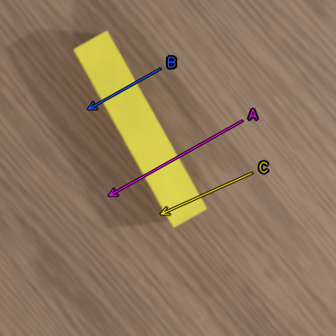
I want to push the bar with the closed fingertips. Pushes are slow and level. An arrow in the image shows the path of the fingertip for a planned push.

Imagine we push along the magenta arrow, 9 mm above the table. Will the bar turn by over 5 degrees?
Yes.
